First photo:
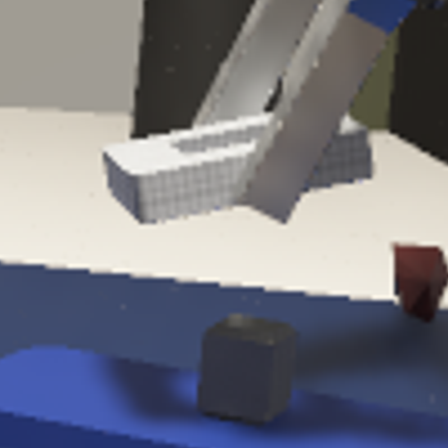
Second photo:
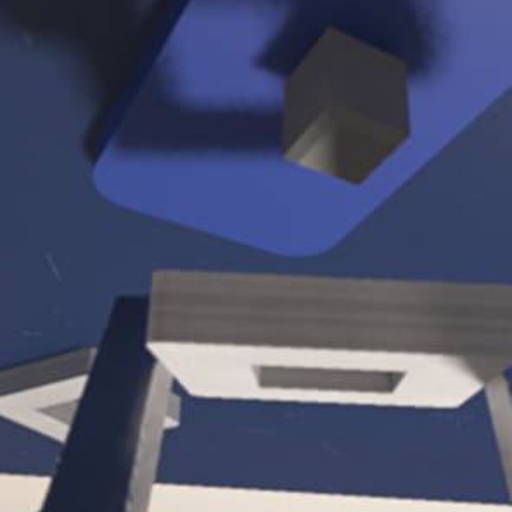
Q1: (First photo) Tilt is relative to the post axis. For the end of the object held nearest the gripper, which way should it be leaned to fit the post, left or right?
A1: right
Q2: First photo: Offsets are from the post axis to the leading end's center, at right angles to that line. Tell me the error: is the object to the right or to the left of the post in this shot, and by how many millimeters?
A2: To the left, 6 millimeters
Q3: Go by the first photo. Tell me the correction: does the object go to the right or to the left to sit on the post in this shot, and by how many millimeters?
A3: To the right, 6 millimeters
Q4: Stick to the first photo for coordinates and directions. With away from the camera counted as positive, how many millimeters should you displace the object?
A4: -2 mm
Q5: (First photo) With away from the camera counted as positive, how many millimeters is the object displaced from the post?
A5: 2 mm
